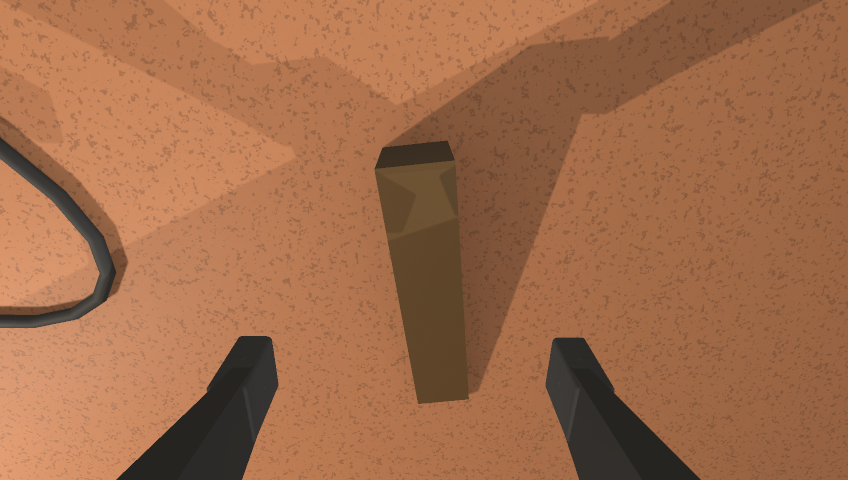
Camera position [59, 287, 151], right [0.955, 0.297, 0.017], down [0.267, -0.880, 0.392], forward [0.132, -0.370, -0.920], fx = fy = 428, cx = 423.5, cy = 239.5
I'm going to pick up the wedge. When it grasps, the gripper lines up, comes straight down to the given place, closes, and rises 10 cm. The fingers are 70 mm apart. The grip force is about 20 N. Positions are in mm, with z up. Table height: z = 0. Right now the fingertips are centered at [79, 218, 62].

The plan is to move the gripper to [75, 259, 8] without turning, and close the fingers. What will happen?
It's held firmly, and lifts cleanly.
